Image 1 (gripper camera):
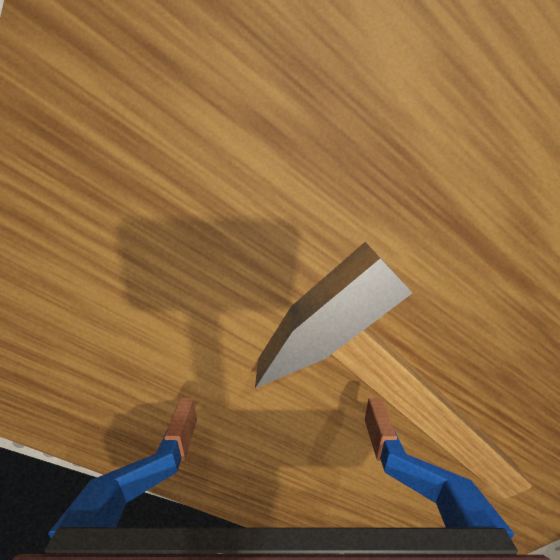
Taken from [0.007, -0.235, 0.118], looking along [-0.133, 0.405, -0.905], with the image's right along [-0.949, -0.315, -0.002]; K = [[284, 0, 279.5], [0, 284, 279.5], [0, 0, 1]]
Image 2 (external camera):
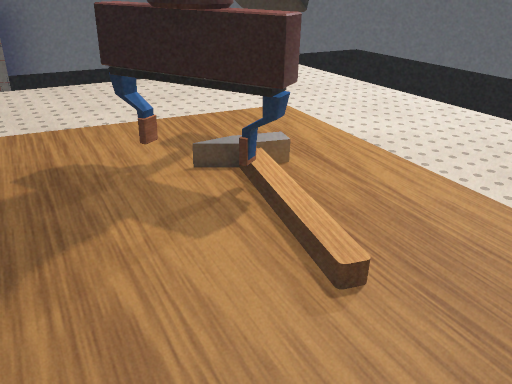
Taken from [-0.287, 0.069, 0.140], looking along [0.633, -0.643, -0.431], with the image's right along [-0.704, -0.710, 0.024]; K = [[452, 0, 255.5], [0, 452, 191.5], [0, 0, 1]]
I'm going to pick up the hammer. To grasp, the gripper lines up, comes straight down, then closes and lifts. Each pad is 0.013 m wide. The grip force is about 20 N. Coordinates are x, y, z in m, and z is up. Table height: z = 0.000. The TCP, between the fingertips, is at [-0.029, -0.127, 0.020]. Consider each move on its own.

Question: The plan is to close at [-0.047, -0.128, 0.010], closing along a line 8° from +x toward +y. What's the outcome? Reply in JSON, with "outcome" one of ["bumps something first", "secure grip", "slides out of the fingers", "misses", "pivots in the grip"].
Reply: {"outcome": "bumps something first"}

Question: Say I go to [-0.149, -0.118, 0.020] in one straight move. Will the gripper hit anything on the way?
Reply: No.

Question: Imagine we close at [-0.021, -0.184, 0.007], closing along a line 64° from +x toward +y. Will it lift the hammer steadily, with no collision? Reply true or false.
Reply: false

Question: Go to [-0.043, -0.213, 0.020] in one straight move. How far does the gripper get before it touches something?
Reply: All the way

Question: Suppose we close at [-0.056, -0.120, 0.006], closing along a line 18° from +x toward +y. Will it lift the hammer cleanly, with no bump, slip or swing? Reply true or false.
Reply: false

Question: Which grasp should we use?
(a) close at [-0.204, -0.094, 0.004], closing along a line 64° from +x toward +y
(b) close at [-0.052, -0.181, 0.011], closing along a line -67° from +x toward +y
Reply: (b)
